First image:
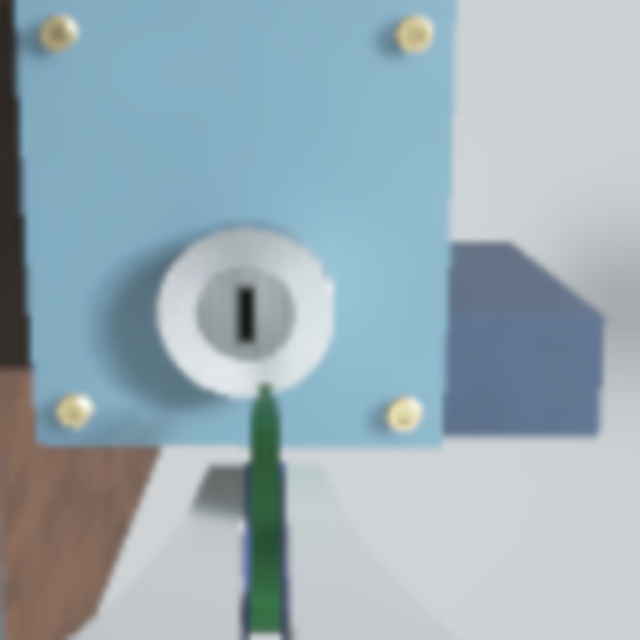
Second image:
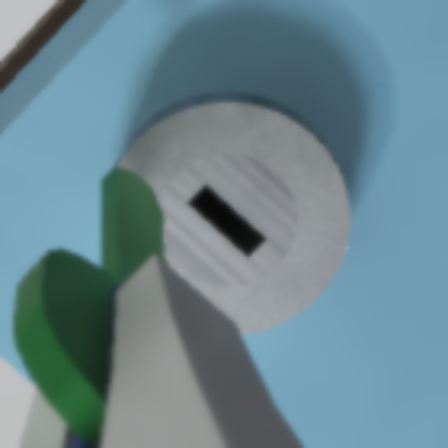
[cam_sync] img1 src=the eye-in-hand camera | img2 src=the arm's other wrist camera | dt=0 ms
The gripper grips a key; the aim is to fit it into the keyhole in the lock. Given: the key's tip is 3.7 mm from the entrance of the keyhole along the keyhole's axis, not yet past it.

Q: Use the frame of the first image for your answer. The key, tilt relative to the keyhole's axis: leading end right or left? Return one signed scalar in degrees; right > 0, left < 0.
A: -1
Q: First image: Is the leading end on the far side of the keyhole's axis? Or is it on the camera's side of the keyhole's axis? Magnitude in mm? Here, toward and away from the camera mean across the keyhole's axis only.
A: 8.9 mm to the far side
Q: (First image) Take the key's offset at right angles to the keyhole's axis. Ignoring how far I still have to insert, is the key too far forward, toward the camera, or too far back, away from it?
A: It's too far back.
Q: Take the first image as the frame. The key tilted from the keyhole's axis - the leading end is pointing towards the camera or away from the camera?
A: Away
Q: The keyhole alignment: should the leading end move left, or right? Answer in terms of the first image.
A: Left
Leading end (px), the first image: (265, 390)
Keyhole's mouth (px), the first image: (246, 314)
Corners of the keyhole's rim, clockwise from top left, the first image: (235, 284), (255, 285), (256, 343), (236, 342)
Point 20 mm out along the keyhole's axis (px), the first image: (239, 369)
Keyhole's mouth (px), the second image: (226, 220)
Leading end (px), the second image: (136, 187)
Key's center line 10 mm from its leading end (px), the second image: (139, 225)
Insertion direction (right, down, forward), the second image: [0.11, -0.22, 0.97]
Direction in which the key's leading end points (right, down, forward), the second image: [0.07, -0.29, 0.95]
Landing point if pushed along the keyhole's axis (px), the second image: (137, 176)
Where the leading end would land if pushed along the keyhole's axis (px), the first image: (266, 379)
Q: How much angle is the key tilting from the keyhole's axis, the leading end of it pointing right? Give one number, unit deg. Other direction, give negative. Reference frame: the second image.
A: -2
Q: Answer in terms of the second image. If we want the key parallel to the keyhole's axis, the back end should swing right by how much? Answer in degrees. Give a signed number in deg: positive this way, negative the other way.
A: -2
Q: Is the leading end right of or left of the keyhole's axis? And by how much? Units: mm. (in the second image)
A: 8.3 mm left
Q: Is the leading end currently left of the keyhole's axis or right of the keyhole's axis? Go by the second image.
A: Left
